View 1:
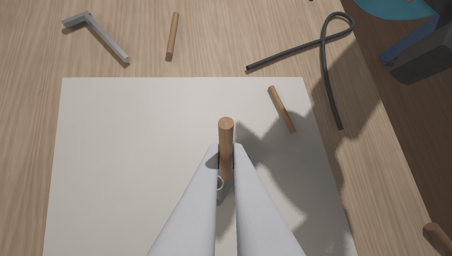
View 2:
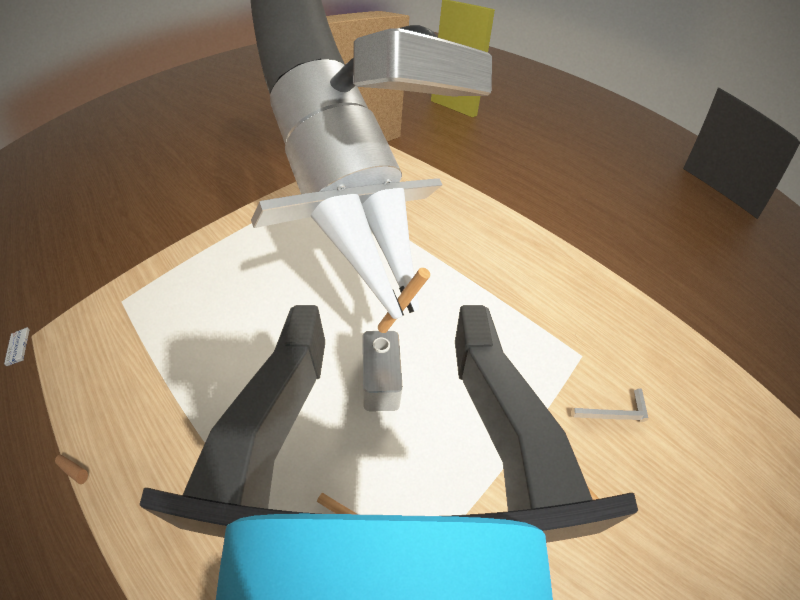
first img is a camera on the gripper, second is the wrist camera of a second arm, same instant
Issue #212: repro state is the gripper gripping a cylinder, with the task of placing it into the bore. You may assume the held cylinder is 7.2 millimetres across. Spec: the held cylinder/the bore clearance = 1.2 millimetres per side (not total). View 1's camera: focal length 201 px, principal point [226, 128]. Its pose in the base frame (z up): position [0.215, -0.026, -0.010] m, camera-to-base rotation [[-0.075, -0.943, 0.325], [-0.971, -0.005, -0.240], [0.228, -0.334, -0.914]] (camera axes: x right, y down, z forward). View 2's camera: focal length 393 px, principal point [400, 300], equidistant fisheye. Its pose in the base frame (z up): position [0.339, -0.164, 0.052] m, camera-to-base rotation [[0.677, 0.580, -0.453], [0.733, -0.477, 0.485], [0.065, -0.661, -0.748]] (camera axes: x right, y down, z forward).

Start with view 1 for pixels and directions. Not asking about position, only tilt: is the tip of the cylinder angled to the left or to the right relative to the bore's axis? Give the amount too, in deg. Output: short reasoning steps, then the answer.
Tip at [225, 175]
50 mm back along its center line: [225, 134]
If it were straight, that would be at [250, 162]
The difference has a component of 22.2 px to the left
At about 2.03 px/mm, that's 22.2 / 2.03 = 10.9 mm
Its back end leans asin(10.9 / 50) = 13° that way, so its tip points to the right
Answer: 13° right
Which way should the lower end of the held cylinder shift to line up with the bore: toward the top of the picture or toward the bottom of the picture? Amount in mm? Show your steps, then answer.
Tip at [225, 175], bore at [216, 182]
Gap along the axis ≈ 23.1 mm
Pushed straight in, it lands at [219, 179]
Its miss has a component of 3.9 px toward the top of the picture
Scale that way ≈ 1.3 px/mm
Offset = 3.9 / 1.3 = 3.0 mm
Answer: 3.0 mm down
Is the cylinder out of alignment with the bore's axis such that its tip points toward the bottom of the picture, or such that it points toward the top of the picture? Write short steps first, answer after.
Tip at [225, 175]
50 mm back along its center line: [225, 134]
If it were straight, that would be at [250, 162]
The difference has a component of 28.4 px toward the top of the picture
At about 2.05 px/mm, that's 28.4 / 2.05 = 13.9 mm
Its back end leans asin(13.9 / 50) = 16° that way, so its tip points toward the bottom of the picture
Answer: Down
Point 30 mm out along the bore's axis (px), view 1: [225, 179]
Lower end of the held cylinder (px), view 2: [382, 328]
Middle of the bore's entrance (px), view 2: [381, 344]
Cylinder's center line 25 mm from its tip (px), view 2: [398, 307]
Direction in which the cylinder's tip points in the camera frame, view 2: [-0.40, 0.54, 0.74]
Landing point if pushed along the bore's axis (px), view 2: [381, 348]
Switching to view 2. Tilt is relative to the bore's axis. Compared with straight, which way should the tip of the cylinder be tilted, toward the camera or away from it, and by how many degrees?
Toward the camera, 5°
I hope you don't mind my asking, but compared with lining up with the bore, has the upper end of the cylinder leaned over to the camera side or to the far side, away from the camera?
Camera side
